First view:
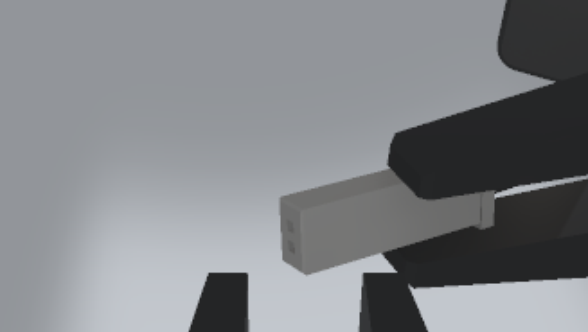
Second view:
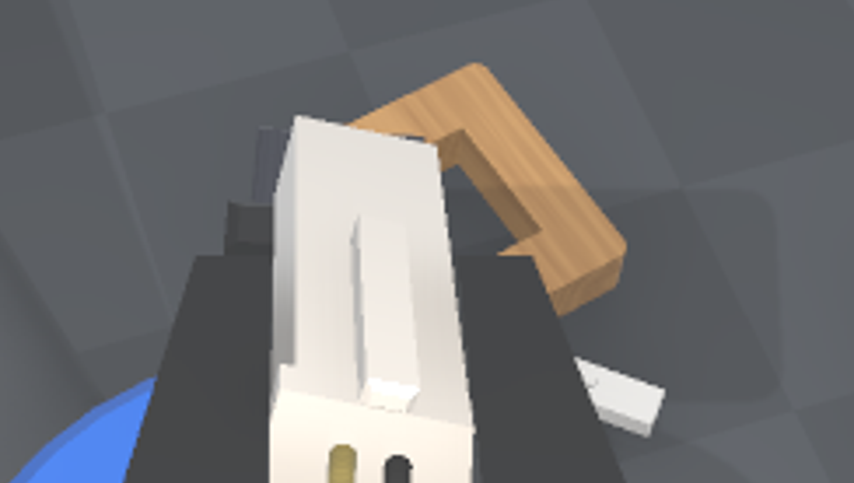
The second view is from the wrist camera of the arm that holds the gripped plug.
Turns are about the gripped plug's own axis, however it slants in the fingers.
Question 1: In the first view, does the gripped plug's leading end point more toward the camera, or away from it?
toward

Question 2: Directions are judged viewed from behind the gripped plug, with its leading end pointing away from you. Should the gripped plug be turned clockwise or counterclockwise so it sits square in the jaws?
counterclockwise
